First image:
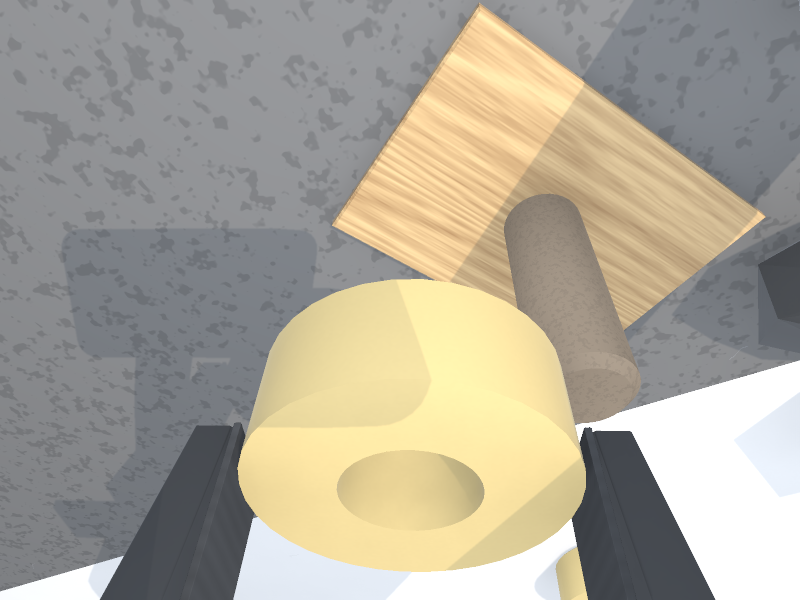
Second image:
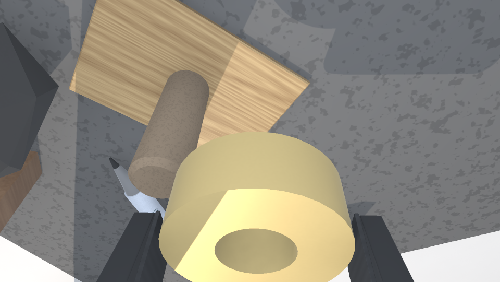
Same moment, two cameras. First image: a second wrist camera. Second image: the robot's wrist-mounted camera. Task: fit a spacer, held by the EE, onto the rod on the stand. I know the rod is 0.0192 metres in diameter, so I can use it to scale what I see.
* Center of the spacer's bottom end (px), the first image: (412, 392)
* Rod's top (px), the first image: (588, 397)
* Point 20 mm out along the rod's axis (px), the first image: (615, 497)
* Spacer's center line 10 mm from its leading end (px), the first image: (411, 439)
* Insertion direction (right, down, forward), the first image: [0.03, -0.65, 0.76]
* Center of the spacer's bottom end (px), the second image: (257, 195)
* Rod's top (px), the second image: (156, 183)
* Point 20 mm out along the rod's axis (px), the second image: (138, 238)
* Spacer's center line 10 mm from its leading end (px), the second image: (256, 222)
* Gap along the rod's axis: 1.9 mm
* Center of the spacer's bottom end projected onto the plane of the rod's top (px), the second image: (257, 190)
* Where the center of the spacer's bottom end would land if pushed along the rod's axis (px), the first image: (412, 383)
